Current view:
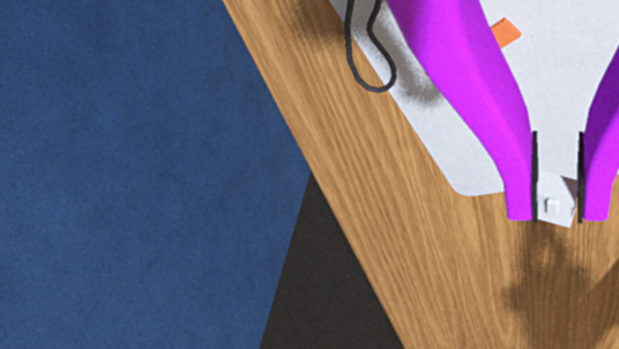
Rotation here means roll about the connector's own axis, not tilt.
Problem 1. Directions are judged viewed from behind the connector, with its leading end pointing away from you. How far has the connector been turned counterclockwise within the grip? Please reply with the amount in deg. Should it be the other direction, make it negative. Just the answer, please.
-17

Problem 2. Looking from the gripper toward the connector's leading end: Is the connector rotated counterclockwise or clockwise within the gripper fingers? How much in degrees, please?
clockwise, 17°

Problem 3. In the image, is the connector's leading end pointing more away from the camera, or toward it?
away

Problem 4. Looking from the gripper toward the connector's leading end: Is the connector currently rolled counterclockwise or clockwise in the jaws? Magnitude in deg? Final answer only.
clockwise, 17°

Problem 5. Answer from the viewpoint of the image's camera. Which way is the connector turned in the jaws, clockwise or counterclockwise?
clockwise
